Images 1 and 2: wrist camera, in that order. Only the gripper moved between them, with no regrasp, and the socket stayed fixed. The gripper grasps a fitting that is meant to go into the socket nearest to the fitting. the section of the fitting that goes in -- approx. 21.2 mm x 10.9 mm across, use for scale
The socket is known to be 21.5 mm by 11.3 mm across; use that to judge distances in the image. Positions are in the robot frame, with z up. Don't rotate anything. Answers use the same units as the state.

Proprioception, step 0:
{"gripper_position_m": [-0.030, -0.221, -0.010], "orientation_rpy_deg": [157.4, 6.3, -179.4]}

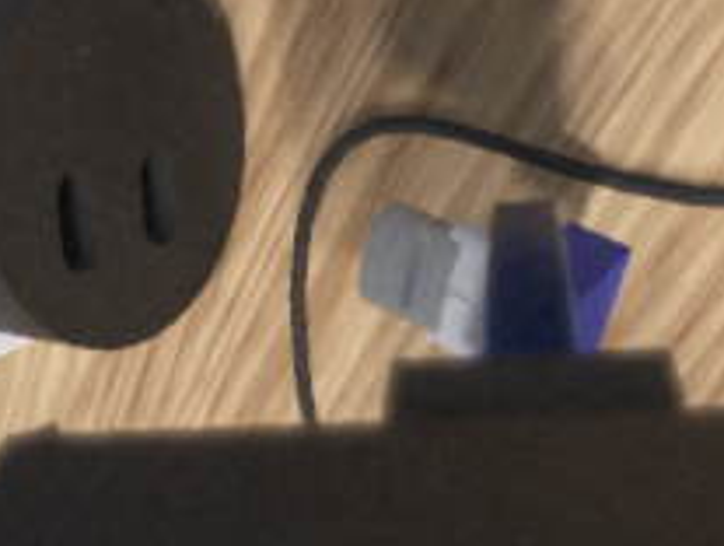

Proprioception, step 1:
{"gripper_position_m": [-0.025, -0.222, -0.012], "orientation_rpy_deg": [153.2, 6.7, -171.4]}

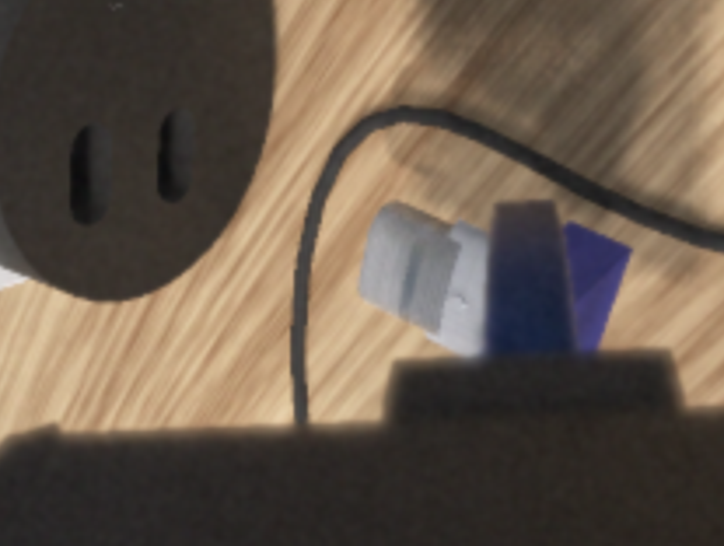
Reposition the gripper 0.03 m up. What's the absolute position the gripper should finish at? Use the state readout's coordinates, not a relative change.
[-0.025, -0.222, 0.018]
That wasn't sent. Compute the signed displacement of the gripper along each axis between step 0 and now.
[0.005, -0.001, -0.002]
